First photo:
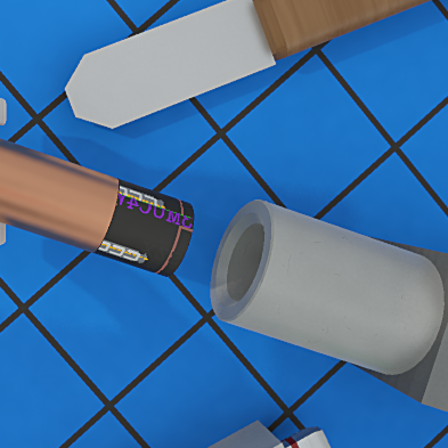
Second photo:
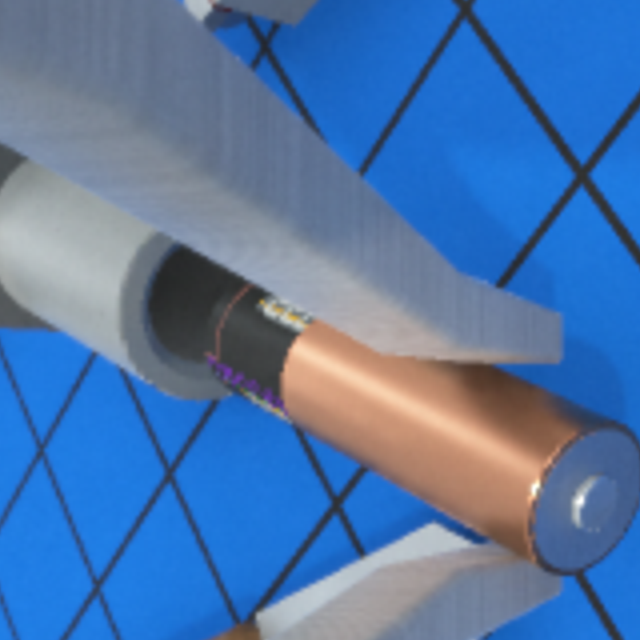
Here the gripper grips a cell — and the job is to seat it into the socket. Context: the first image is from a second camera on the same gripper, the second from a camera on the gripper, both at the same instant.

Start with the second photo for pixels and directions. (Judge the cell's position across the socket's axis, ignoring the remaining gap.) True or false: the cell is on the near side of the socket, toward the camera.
True

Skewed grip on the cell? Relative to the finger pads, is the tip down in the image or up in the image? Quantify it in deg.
up, 19°

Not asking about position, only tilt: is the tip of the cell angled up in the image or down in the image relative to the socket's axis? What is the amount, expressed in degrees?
0°

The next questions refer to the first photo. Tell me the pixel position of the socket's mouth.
(238, 259)

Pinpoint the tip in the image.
(178, 240)

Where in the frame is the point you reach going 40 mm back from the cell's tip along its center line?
(17, 186)

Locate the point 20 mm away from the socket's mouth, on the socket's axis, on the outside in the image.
(162, 233)

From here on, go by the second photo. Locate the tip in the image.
(263, 333)

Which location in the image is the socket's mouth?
(217, 303)

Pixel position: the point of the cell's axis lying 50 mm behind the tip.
(500, 454)

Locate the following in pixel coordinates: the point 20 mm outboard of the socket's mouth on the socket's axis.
(293, 342)

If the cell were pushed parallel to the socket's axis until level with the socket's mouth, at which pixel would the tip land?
(200, 300)

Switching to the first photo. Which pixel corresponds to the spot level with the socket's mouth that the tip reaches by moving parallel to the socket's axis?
(243, 261)
